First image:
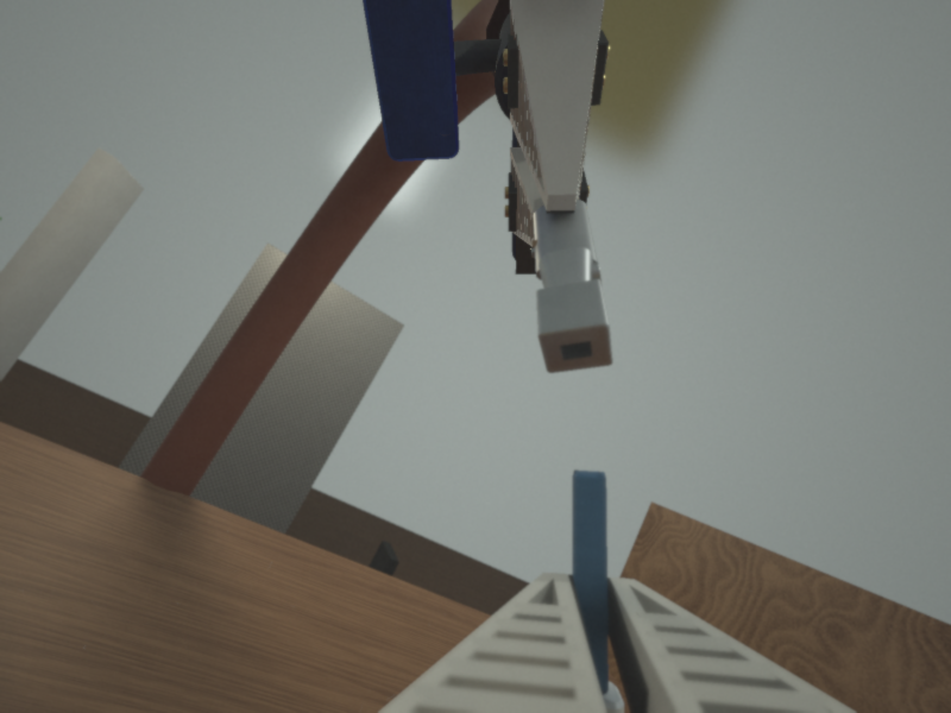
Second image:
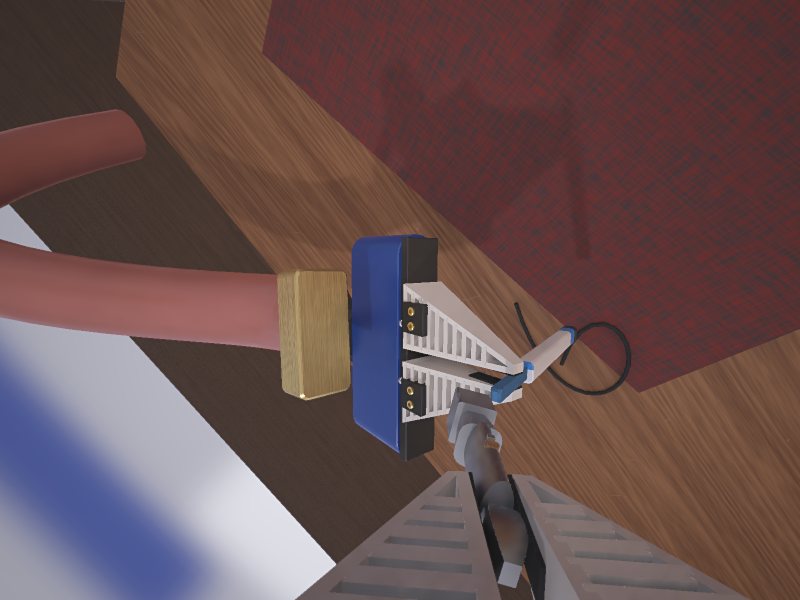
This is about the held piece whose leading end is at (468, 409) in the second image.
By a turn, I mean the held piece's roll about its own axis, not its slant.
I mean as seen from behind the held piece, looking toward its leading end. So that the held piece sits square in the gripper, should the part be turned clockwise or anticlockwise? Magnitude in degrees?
anticlockwise, 13°
